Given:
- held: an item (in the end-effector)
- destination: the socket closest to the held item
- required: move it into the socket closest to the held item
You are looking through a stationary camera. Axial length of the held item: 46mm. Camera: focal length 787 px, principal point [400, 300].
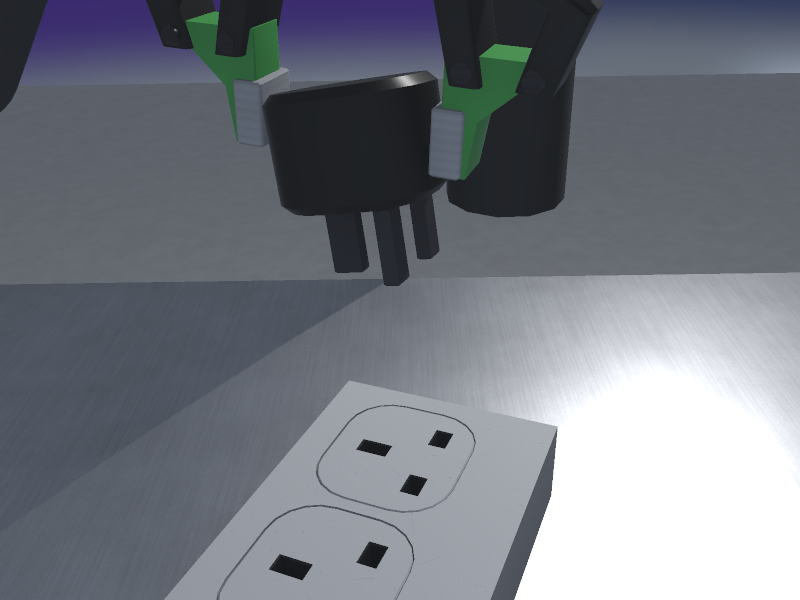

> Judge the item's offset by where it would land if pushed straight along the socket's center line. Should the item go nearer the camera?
No
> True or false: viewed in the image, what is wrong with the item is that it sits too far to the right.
False
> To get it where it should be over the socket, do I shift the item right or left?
right
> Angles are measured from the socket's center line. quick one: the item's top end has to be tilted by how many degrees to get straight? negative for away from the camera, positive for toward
+10.4°
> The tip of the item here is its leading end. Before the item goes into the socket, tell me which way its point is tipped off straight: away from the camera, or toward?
Toward
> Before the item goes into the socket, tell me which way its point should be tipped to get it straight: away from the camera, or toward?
Away
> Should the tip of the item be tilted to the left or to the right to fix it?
The tip should be tilted to the left.
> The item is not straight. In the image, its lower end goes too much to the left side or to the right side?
right
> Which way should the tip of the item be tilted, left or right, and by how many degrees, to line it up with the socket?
Left, 7.1 degrees
